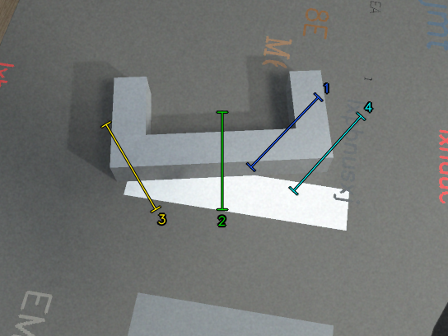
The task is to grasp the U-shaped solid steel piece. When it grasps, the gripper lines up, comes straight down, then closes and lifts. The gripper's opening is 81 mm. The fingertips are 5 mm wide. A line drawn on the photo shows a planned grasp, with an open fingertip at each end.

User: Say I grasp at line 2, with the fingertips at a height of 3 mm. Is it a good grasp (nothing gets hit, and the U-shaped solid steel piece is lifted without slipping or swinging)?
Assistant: Yes.
